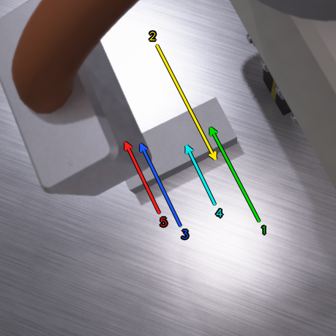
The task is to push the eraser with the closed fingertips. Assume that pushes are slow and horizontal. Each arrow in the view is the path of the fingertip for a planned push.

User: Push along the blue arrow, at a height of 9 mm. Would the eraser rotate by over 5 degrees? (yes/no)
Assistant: yes
